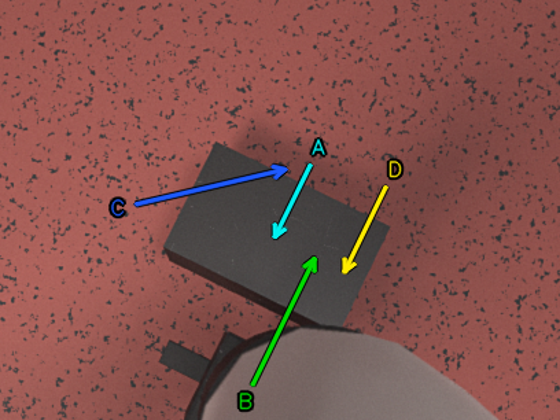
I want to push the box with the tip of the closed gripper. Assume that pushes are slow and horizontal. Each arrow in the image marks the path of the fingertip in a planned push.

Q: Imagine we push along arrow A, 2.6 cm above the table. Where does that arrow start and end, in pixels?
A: From (310, 165) to (275, 236)

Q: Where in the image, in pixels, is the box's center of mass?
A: (270, 245)

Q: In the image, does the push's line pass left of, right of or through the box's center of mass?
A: Through it

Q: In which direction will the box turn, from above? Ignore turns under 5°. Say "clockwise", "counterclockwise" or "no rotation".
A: no rotation
